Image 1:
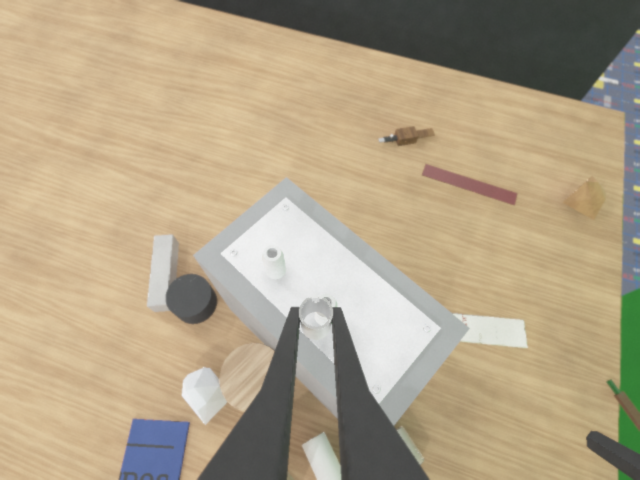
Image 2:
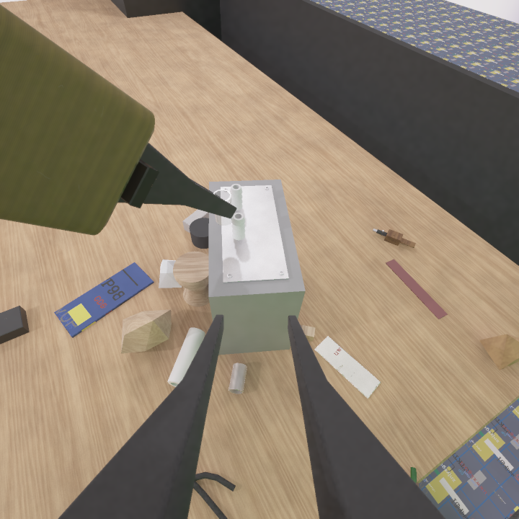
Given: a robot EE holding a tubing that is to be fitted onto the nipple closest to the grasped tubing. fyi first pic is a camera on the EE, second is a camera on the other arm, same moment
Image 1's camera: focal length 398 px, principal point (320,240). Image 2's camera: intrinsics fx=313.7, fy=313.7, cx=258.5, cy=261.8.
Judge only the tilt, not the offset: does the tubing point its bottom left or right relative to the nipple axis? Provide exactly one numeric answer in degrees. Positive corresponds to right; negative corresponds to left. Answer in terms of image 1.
0
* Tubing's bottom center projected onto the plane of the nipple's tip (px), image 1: (315,325)
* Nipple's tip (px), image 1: (326,302)

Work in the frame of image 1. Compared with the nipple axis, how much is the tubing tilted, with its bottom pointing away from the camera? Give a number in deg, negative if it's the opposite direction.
2

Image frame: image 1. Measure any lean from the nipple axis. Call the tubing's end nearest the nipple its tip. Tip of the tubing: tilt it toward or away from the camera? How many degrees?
Toward, 2°
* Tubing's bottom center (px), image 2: (224,219)
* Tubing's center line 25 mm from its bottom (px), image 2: (221,196)
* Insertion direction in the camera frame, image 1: [-0.01, 0.43, 0.90]
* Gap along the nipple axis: 0.8 mm
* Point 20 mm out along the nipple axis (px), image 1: (327,289)
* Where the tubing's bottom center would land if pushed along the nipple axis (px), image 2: (224,220)

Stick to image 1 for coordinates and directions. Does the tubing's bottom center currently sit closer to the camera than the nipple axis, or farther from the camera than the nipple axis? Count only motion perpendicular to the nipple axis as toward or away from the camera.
Closer
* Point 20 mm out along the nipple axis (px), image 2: (237,198)
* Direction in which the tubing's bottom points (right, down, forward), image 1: [-0.01, 0.40, 0.92]
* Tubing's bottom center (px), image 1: (315,324)
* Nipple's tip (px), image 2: (238,216)
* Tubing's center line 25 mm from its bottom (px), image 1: (315,312)

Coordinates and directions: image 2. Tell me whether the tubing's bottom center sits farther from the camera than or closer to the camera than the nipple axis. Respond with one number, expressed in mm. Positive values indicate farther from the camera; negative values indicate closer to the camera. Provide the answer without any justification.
-4.1

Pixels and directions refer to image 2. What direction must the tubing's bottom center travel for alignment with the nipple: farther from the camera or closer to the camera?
Farther
